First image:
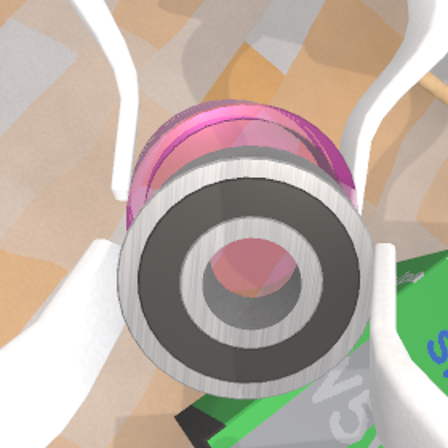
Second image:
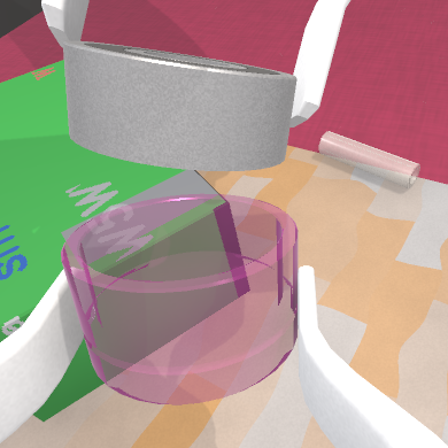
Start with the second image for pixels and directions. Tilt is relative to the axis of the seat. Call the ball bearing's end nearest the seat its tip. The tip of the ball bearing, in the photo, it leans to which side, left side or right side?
left
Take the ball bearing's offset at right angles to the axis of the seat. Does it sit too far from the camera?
Yes.
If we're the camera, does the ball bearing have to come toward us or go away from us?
toward us
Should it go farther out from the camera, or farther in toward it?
Farther in toward the camera, 2.6 mm.
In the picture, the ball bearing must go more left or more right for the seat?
More left
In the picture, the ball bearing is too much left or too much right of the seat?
Too much right
